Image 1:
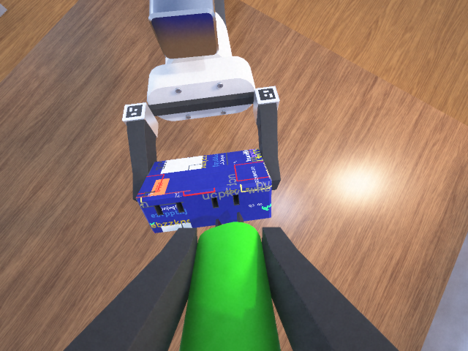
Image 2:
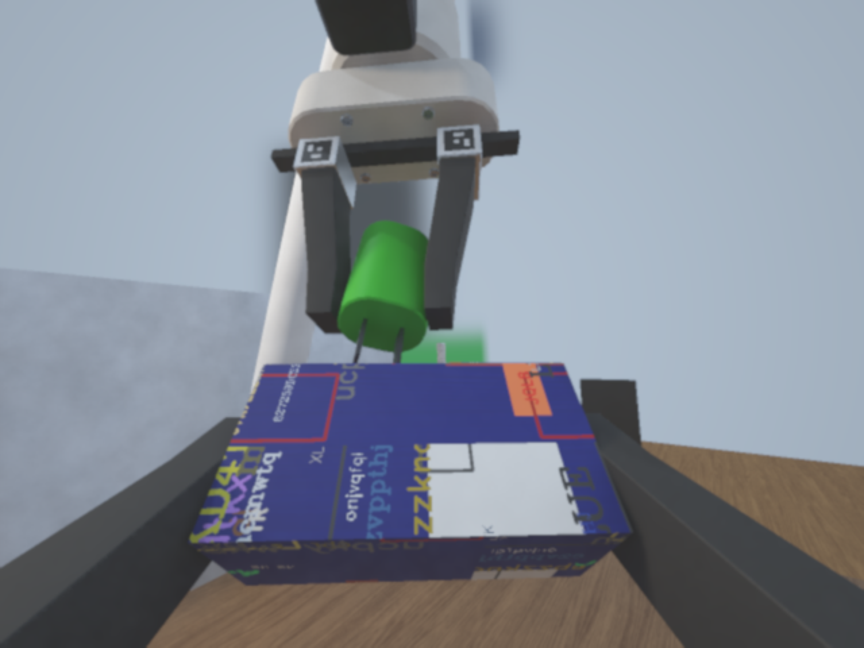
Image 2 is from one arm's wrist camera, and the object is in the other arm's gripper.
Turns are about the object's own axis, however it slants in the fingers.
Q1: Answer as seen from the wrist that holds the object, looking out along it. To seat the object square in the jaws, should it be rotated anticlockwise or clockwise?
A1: clockwise
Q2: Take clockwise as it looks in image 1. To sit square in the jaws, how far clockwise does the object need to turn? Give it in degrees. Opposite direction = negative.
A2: 23.3
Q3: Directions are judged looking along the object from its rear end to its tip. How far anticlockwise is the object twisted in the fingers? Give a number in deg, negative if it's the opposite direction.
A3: 23.3
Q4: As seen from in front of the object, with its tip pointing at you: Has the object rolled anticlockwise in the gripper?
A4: no
